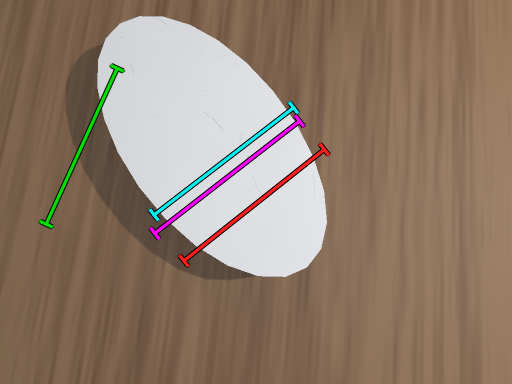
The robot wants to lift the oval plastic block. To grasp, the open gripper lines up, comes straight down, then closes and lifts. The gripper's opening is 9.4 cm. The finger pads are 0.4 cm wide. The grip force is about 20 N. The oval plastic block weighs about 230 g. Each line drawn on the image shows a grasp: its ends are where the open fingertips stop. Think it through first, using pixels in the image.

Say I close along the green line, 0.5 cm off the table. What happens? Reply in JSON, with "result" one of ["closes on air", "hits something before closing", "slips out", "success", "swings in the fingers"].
Open fingertips: [46, 224] and [117, 68]
Way in: a finger hits the oval plastic block at [111, 35].
Answer: {"result": "hits something before closing"}
